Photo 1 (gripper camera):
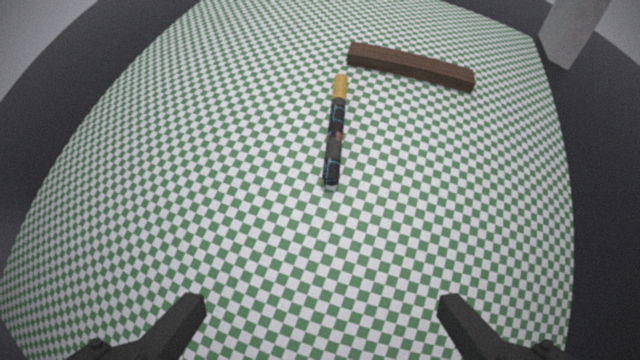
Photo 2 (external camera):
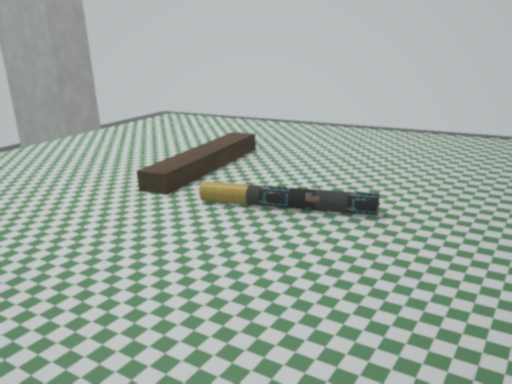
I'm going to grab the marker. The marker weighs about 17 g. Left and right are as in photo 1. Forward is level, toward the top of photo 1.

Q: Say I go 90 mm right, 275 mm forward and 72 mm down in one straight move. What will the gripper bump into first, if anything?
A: Nothing
